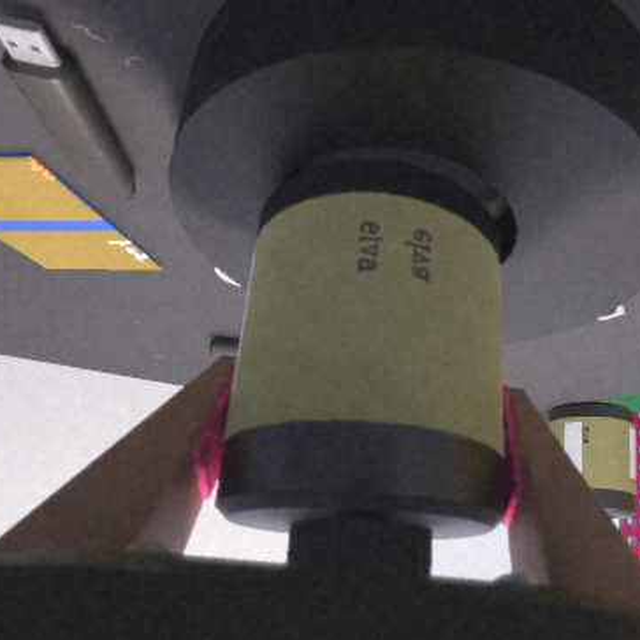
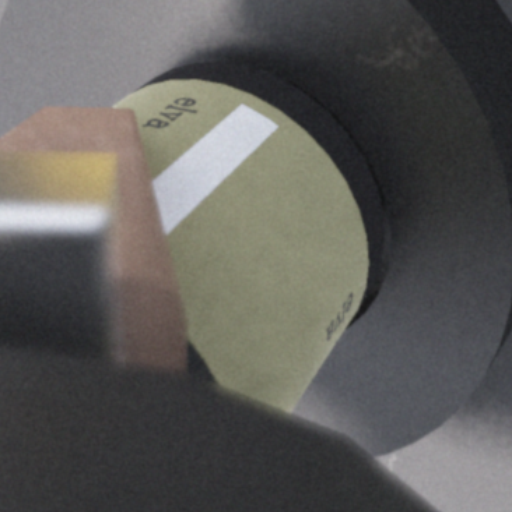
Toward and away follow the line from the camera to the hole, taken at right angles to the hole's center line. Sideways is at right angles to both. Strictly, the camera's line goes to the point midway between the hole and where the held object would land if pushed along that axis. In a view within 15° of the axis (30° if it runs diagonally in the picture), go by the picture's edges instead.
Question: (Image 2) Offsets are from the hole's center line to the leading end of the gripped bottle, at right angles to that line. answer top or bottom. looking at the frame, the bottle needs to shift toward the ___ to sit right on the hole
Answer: bottom
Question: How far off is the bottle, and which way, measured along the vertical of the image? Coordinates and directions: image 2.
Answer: 1.9 mm toward the top
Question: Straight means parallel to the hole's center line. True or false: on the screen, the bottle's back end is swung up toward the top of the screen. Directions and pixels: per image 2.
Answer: False
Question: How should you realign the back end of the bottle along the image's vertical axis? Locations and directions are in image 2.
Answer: Tilt it up
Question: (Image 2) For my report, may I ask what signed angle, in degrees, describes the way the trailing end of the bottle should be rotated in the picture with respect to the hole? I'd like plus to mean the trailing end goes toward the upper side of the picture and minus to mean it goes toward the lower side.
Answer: +5.3°
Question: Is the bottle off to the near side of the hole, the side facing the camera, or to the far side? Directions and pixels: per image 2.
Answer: near
